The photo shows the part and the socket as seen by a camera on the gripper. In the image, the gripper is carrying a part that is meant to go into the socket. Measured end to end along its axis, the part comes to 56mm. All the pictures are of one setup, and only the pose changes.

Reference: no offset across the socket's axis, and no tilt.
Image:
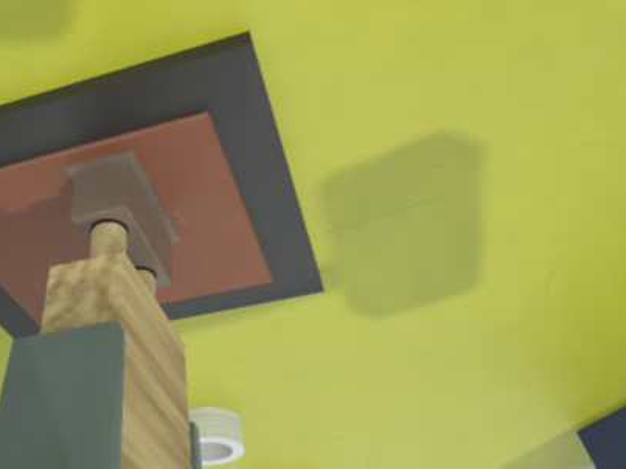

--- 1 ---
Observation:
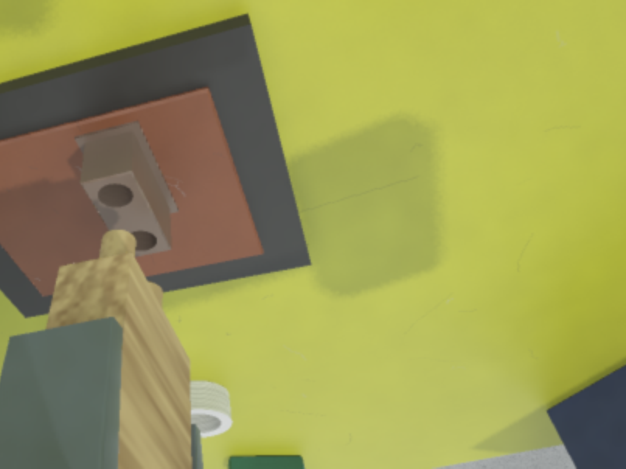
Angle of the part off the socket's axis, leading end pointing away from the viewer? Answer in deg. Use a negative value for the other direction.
5.2

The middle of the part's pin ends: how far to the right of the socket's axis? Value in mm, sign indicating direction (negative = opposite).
1.5

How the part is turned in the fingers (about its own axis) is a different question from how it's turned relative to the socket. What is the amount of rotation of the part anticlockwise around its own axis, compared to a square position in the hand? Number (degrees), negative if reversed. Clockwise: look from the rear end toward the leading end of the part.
0.1

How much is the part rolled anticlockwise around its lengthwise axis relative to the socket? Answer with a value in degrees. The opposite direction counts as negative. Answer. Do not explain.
1.5
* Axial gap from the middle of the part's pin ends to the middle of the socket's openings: 12.2 mm

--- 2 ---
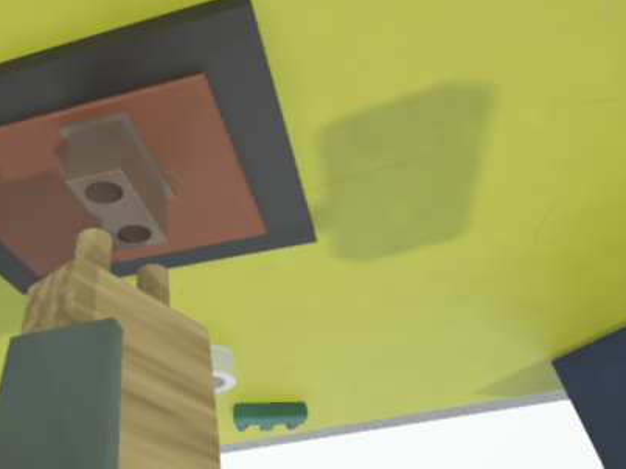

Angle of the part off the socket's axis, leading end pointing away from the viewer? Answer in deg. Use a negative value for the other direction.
6.7

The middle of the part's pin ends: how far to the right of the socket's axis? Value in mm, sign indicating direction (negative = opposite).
1.3

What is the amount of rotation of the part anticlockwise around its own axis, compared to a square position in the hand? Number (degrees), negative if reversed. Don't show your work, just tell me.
24.4

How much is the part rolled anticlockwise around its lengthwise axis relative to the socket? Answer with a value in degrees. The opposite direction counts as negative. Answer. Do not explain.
24.4
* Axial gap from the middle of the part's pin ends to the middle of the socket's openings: 6.8 mm

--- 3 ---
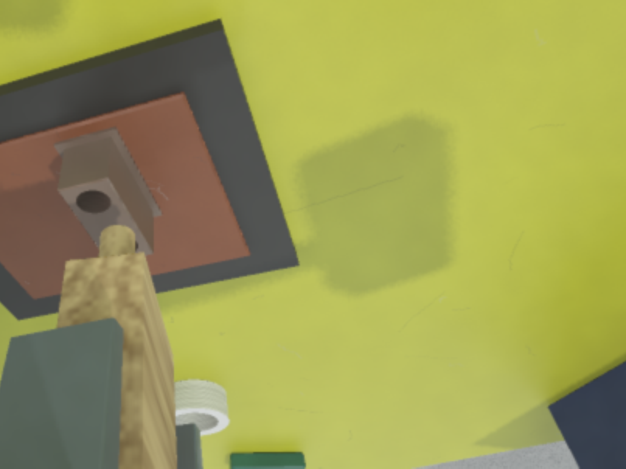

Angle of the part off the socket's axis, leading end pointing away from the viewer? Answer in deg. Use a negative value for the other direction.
3.5

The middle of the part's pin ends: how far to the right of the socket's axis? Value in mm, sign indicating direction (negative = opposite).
4.8

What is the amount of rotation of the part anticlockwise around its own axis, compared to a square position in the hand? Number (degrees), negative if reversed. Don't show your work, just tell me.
-9.8

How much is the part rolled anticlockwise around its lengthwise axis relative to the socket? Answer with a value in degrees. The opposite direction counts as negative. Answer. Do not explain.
-9.8
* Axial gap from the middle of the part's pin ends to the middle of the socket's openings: 11.6 mm

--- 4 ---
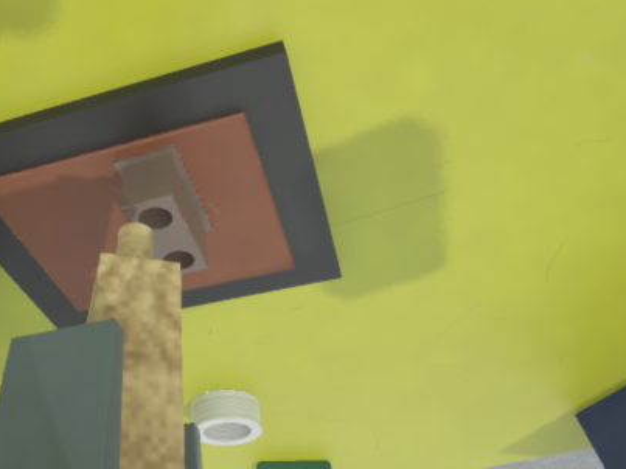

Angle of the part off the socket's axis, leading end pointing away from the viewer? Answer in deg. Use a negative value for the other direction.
0.6

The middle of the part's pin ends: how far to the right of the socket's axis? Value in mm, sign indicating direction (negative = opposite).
-9.3

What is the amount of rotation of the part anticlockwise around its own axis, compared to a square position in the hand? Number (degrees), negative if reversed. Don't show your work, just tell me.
-29.9

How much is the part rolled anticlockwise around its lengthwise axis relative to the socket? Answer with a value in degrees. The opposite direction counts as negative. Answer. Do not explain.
-29.9
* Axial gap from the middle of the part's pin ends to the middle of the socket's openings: 11.1 mm

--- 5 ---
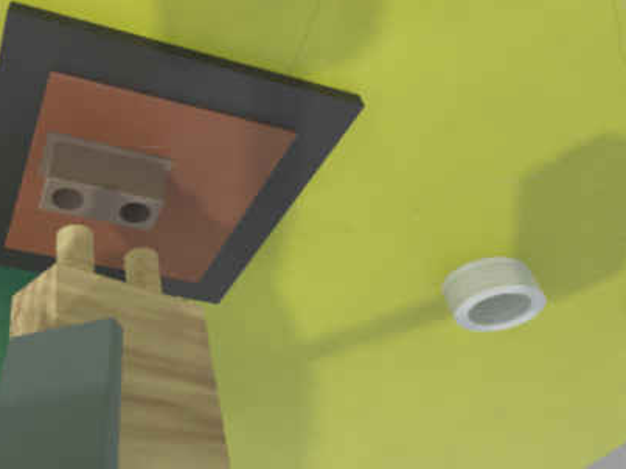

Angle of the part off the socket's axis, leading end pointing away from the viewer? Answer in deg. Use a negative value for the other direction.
-5.6

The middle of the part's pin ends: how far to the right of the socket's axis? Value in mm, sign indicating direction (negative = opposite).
2.5

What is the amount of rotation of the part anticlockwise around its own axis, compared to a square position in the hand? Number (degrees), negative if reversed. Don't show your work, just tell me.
30.3

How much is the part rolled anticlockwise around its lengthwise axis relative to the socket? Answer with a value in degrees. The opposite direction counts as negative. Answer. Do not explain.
-22.1
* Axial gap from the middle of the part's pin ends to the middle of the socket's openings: 20.6 mm

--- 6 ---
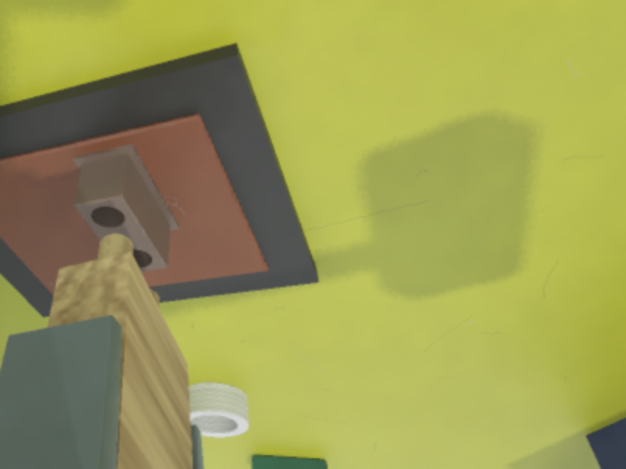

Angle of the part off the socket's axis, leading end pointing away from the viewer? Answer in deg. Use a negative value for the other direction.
11.0

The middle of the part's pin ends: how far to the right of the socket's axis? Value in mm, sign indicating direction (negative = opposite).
2.9

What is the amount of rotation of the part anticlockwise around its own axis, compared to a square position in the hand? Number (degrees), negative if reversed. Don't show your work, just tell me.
-0.6

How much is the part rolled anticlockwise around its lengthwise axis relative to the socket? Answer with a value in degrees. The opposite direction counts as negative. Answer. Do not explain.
-1.8
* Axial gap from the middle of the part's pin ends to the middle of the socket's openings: 11.7 mm

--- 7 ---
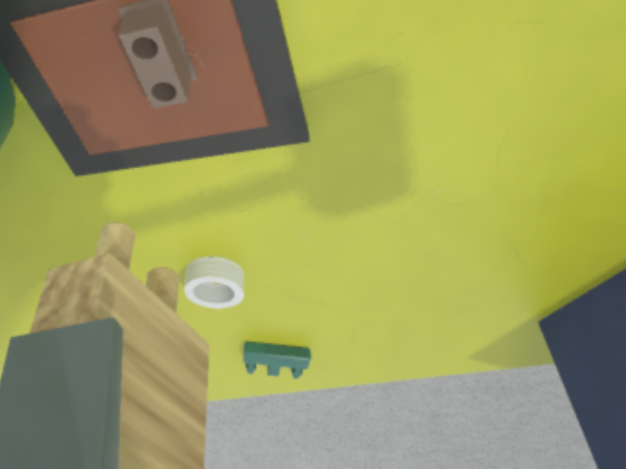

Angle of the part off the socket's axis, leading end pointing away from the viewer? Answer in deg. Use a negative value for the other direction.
0.4

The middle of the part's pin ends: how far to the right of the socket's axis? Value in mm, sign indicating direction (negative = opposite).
4.9

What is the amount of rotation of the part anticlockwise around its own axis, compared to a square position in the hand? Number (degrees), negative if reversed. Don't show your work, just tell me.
13.7

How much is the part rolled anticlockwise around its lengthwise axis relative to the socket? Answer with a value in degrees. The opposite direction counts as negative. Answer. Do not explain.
13.7
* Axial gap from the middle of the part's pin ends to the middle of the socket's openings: 69.4 mm
